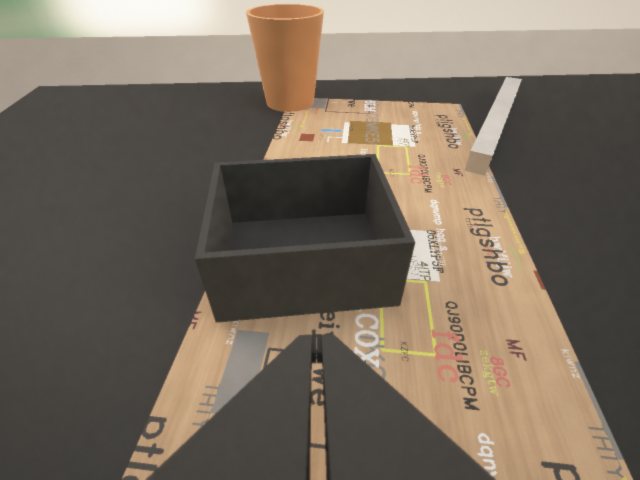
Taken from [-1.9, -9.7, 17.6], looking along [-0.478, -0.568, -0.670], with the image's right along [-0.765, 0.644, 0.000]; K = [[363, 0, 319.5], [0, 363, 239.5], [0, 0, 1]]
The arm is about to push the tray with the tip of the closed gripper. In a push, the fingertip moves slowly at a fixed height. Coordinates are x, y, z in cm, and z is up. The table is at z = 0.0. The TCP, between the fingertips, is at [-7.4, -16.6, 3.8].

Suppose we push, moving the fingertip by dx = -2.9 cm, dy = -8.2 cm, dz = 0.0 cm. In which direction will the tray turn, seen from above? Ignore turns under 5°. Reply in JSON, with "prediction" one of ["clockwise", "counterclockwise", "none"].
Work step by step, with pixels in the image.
The push goes from [316, 339] to [266, 220].
In the image, it goes mostly up.
The center of mass is at [303, 237]. Projected to the push's height, it's at [302, 215].
The push's line passes left of the center of mass.
Pushing up, left of the center of mass, turns it clockwise.
Answer: {"prediction": "clockwise"}

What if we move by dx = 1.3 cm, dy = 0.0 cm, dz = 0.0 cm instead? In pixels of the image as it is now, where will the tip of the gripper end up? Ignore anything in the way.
[292, 357]

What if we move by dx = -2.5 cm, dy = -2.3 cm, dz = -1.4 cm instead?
[325, 298]

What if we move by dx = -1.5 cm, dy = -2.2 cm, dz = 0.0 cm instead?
[311, 292]
